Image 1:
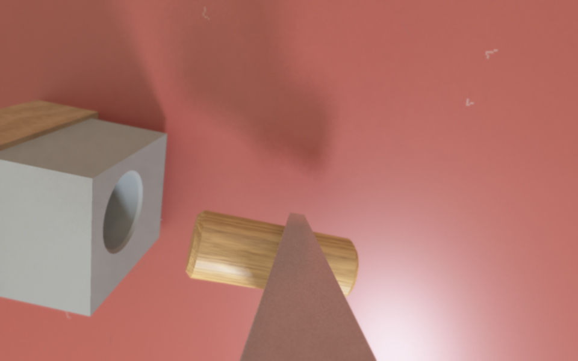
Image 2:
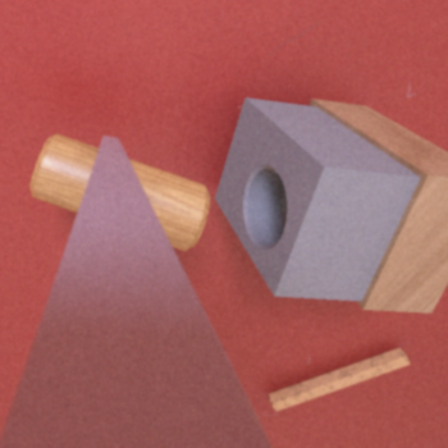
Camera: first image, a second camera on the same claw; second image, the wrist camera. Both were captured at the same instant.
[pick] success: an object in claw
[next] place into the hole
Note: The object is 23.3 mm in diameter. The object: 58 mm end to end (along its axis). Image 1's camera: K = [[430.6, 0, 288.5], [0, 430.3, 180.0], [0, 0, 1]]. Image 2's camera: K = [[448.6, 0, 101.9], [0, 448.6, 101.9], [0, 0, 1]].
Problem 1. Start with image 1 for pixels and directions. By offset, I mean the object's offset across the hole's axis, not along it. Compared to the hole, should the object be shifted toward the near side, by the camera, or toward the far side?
Toward the far side, 10.1 mm.
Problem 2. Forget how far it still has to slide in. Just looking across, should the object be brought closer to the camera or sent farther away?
farther away
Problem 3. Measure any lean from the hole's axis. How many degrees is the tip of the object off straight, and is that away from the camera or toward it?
16.7°, toward the camera
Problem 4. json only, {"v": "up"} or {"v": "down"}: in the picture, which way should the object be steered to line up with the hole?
{"v": "up"}
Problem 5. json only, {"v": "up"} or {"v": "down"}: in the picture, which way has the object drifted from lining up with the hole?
{"v": "down"}
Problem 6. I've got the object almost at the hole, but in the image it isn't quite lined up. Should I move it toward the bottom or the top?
top
